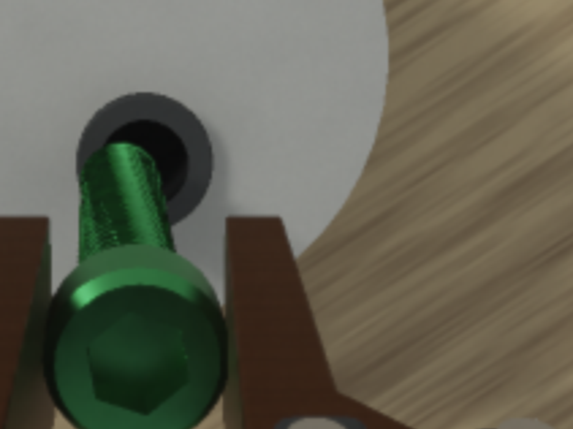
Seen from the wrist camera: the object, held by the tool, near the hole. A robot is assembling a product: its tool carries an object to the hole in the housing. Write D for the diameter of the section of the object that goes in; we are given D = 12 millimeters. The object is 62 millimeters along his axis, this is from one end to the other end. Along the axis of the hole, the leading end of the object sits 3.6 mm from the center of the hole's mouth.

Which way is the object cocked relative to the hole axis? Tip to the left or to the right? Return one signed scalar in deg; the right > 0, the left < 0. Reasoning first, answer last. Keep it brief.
Tip at [119, 180]
50 mm back along its center line: [133, 315]
If it were straight, that would be at [97, 284]
The difference has a component of 35.5 px to the right
At about 9.36 px/mm, that's 35.5 / 9.36 = 3.8 mm
Its back end leans asin(3.8 / 50) = 4° that way, so its tip points to the left
Answer: -4
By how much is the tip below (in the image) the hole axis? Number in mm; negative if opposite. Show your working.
Tip at [119, 180], hole at [144, 164]
Gap along the axis ≈ 3.6 mm
Pushed straight in, it lands at [120, 175]
Its miss has a component of 10.9 px toward the bottom of the picture
Scale that way ≈ 6.6 px/mm
Offset = 10.9 / 6.6 = 1.7 mm
Answer: 1.7
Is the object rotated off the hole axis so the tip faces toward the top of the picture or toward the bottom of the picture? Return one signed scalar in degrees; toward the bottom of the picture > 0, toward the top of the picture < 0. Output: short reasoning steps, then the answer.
Tip at [119, 180]
50 mm back along its center line: [133, 315]
If it were straight, that would be at [97, 284]
The difference has a component of 32.0 px toward the bottom of the picture
At about 9.25 px/mm, that's 32.0 / 9.25 = 3.5 mm
Its back end leans asin(3.5 / 50) = 4° that way, so its tip points toward the top of the picture
Answer: -4
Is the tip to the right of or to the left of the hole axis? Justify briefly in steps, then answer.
Tip at [119, 180], hole at [144, 164]
Gap along the axis ≈ 3.6 mm
Pushed straight in, it lands at [120, 175]
Its miss has a component of 23.8 px to the left
Scale that way ≈ 6.65 px/mm
Offset = 23.8 / 6.65 = 3.6 mm
Answer: Left
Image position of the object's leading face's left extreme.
[80, 181]
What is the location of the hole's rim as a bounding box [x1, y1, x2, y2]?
[99, 119, 188, 208]
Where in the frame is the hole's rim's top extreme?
[144, 119]
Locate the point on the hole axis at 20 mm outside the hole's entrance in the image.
[140, 195]
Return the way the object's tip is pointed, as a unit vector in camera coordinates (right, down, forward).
[-0.08, -0.11, 0.99]
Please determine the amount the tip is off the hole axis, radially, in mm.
3.9
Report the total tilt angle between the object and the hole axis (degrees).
6
